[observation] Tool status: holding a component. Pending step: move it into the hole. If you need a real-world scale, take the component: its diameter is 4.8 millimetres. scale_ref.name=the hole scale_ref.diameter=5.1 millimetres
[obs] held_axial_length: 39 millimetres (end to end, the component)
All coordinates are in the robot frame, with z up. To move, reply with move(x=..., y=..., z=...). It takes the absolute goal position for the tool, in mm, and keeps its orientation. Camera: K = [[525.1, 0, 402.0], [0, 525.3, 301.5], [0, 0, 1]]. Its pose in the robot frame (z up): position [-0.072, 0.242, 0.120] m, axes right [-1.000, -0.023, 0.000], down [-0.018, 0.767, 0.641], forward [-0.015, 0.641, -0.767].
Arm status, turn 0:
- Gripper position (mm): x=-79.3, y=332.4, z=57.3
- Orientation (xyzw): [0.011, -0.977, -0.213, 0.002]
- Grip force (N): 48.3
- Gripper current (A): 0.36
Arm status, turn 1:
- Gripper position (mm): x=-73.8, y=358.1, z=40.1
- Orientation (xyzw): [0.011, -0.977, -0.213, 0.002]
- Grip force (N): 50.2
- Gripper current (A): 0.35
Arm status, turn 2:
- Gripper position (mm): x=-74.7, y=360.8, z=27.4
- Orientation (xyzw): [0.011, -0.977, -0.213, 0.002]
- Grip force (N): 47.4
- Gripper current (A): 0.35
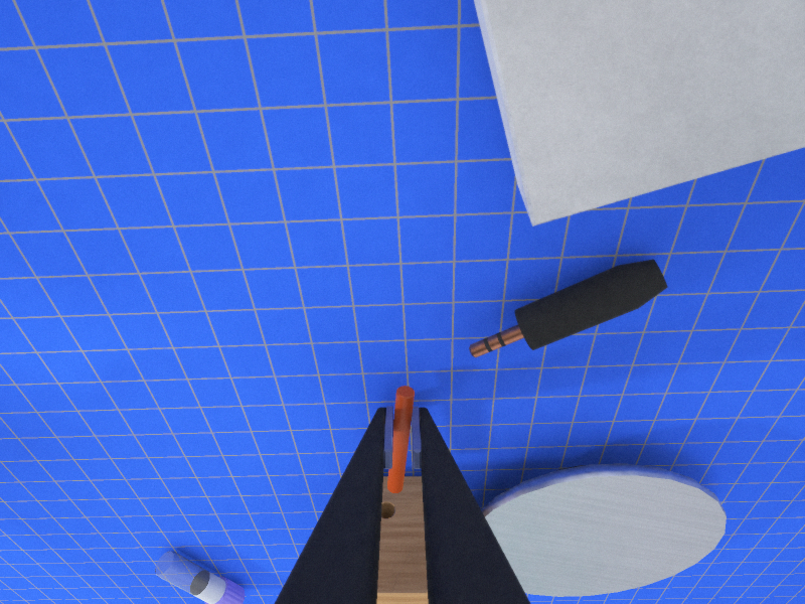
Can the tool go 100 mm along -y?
move(x=-74.7, y=260.8, z=27.4)

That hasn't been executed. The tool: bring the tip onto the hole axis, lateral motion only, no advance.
move(x=-72.0, y=360.9, z=30.6)

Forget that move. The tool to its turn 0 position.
move(x=-79.3, y=332.4, z=57.3)
